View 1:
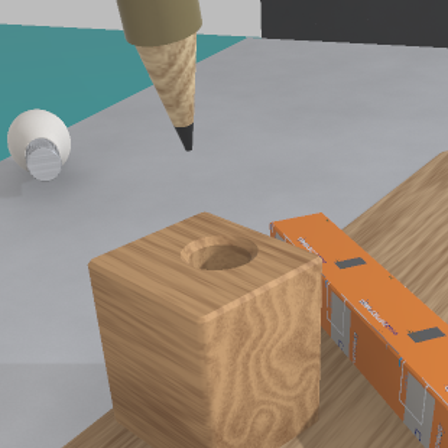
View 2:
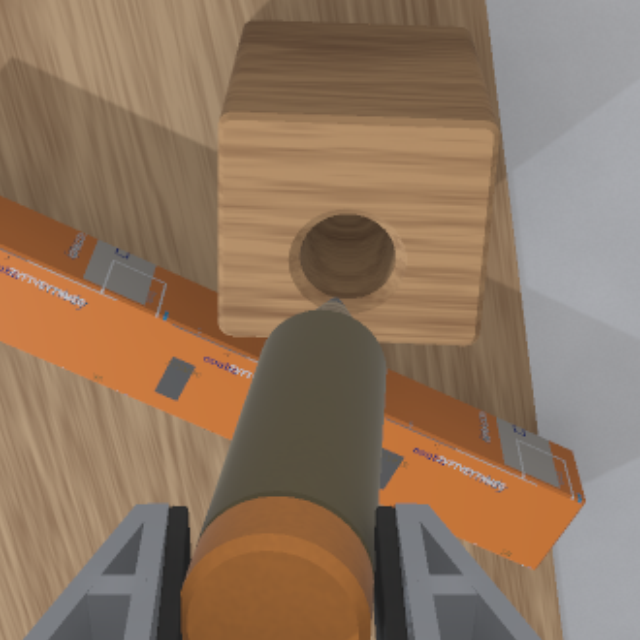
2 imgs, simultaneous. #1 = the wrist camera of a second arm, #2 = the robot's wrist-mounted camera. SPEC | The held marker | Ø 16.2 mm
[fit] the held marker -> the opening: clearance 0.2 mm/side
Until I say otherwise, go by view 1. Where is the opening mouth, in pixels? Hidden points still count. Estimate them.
(219,252)
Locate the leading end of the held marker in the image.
(188,149)
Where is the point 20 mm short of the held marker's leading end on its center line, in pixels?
(171,64)
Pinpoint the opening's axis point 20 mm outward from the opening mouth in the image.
(214,178)
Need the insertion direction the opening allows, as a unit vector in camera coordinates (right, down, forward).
[0.06, 0.81, 0.59]
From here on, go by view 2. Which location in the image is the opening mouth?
(347,262)
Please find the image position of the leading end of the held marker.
(335,302)
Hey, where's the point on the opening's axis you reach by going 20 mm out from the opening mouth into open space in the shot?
(347,321)
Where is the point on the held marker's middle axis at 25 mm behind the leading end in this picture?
(323,363)
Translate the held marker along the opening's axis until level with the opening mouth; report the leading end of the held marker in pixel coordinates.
(337,214)
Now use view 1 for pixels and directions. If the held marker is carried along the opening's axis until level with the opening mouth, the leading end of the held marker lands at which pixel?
(198,266)
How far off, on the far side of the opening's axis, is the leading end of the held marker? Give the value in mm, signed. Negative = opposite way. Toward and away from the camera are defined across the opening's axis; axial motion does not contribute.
-7.4
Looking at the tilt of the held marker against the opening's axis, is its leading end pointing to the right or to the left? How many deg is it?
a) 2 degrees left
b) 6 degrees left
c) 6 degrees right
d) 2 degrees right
c
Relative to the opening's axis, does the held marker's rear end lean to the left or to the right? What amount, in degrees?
6 degrees left
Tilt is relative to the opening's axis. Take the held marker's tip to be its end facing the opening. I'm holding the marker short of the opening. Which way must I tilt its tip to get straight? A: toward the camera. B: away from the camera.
A
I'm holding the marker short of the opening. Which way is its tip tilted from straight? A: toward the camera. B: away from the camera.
B
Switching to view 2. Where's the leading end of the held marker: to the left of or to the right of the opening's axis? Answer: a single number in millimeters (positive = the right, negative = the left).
-1.8
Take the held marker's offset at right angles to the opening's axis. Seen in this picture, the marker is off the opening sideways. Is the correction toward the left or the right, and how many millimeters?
Toward the right, 1.8 mm
